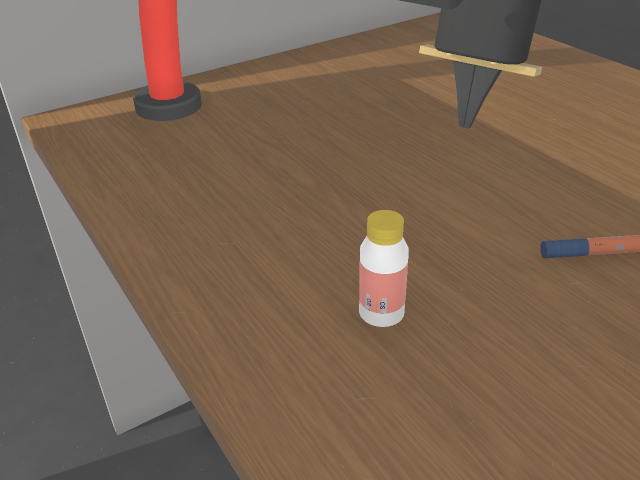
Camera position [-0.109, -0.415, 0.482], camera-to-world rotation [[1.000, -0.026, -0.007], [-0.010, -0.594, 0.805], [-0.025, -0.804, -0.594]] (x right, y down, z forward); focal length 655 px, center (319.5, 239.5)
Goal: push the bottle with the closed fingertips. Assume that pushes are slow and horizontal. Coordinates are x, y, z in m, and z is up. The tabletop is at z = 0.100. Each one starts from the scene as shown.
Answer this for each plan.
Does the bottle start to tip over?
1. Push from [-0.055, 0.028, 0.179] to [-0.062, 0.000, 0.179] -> Yes.
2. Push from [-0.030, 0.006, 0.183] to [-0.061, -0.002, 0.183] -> Yes.
